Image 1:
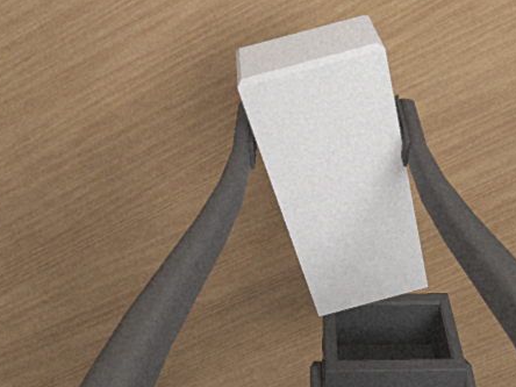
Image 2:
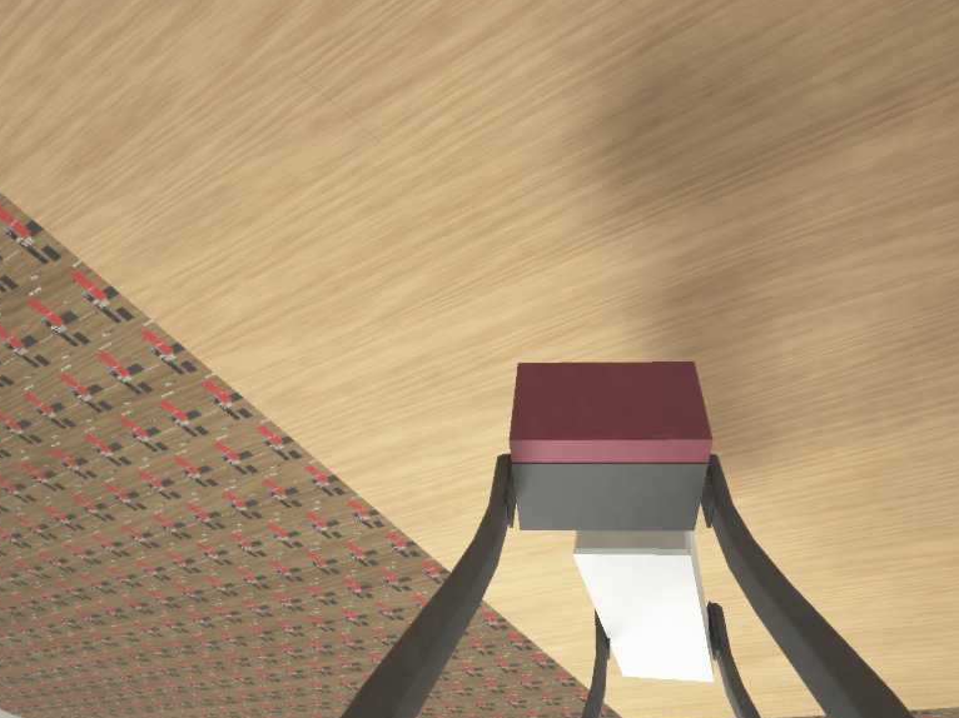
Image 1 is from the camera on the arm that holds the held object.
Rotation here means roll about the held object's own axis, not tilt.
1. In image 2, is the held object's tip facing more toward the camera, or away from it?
Toward
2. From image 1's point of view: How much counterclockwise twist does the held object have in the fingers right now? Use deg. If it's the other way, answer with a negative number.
7
